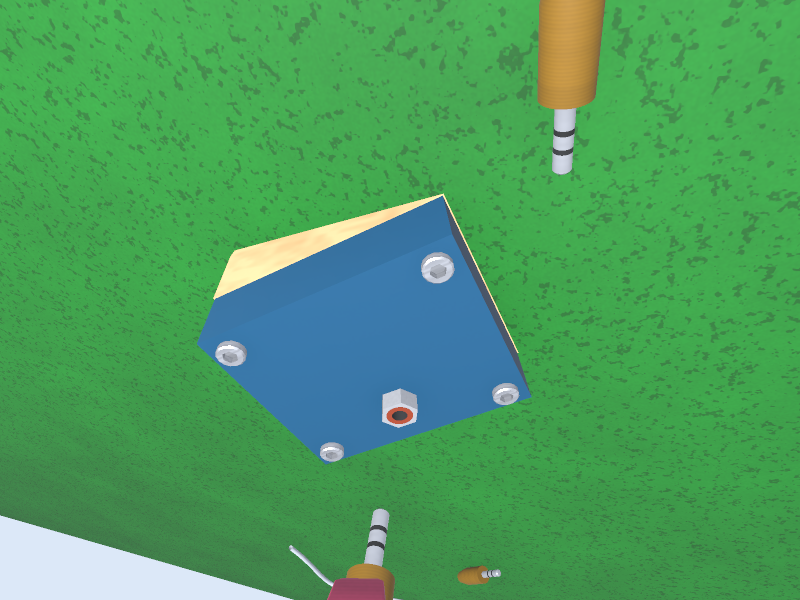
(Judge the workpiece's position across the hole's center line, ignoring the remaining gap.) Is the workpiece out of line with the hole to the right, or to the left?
left
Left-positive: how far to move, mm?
-4.9 mm
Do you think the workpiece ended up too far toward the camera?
No
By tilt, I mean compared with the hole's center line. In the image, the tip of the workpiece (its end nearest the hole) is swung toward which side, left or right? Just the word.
right
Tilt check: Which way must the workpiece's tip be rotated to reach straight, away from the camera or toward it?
The tip must be rotated 8° toward the camera.
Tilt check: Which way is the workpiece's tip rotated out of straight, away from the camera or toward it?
The tip is rotated 8° away from the camera.
